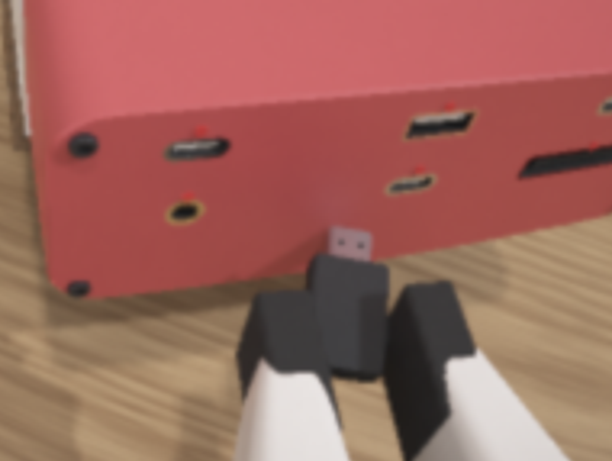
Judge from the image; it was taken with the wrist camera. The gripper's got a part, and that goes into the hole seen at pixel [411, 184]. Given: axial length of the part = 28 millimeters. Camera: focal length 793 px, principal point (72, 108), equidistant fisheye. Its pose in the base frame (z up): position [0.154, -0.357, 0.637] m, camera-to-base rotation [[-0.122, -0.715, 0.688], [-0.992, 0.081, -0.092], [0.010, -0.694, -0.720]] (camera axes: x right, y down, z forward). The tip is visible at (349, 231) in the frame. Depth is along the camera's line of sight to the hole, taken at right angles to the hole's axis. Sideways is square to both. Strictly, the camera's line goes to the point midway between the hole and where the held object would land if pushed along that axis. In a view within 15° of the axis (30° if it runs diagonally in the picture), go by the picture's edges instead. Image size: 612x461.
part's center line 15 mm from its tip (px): (346, 305)
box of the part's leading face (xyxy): [327, 225, 371, 238]
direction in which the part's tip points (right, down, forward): [0.23, -0.76, 0.61]
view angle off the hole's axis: 60°
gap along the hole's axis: 1.5 mm
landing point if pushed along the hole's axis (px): (347, 225)
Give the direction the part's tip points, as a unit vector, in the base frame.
[0.93, -0.35, 0.08]
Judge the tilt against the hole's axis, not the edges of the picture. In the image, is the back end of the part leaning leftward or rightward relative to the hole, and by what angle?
Leftward, 20°
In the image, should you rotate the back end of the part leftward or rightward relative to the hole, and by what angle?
Rightward, 20°
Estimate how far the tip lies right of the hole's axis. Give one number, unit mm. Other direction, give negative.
-13.6
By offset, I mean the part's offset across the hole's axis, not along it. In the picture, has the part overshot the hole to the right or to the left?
It has overshot to the left.
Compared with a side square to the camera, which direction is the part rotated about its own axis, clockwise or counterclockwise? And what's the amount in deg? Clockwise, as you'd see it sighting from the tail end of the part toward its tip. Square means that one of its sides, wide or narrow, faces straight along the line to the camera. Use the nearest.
Hard to tell from this view: probably between 25° clockwise and 7° counterclockwise. A closer look or another angle would help.
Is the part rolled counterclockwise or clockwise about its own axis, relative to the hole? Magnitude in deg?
Can't tell exactly from this view: somewhere between 20° clockwise and 12° counterclockwise. I'd look again from closer, or from another side.
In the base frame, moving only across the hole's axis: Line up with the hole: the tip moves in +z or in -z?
+z
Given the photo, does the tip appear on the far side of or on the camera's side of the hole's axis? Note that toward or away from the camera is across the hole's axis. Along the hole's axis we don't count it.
far side
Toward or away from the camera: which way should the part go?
Toward the camera
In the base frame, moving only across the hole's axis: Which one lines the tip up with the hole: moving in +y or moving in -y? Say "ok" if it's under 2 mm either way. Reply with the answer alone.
-y
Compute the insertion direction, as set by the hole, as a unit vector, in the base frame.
[1.00, 0.00, 0.00]
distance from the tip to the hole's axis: 14.1 mm
